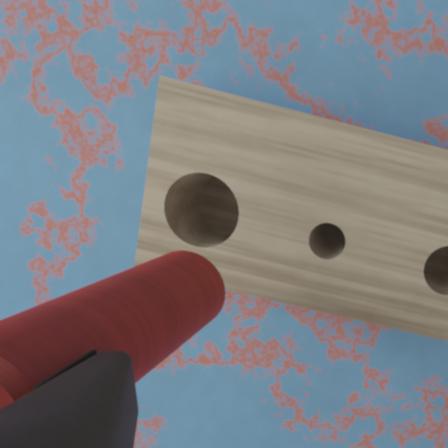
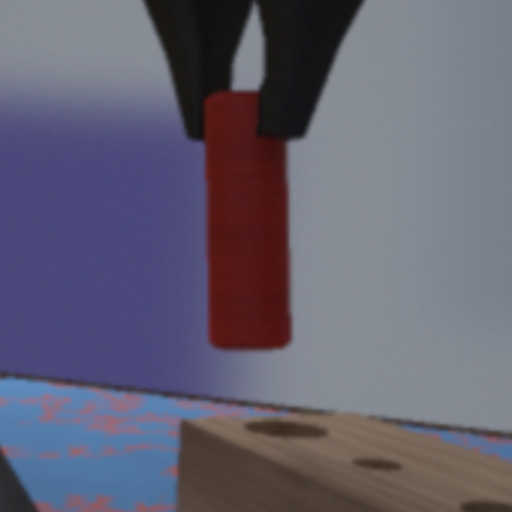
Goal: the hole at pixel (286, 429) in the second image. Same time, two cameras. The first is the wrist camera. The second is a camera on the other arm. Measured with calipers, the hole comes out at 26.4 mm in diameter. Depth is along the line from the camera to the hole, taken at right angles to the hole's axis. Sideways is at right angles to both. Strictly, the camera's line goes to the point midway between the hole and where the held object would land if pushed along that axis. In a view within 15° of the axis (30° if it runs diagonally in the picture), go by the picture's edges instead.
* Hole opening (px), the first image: (201, 210)
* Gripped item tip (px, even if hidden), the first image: (189, 287)
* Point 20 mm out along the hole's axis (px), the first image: (177, 216)
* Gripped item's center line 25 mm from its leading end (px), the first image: (143, 314)
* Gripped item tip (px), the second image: (250, 348)
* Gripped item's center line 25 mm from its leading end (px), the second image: (248, 262)
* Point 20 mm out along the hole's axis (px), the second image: (289, 364)
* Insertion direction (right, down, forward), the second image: [-0.05, 1.00, -0.01]
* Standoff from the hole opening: 26.2 mm
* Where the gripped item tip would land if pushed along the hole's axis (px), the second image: (245, 438)
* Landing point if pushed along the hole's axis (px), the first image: (218, 269)
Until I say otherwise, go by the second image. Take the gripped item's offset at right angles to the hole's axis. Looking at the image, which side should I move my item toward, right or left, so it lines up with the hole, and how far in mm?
Right, 11.9 mm
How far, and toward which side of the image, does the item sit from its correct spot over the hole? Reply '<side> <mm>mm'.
left 11.9mm
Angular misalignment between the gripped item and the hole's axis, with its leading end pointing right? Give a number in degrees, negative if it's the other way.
4.2
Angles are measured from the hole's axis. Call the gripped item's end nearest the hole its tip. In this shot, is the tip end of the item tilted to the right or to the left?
It's tilted to the right.
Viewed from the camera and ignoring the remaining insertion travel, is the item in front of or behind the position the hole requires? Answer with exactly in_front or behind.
in_front
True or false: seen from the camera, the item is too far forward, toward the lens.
True
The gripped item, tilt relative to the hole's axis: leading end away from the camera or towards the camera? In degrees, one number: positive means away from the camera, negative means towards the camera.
-1.8
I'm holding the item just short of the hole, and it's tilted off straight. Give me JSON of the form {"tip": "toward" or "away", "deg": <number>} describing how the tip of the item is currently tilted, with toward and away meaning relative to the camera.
{"tip": "toward", "deg": 1.8}
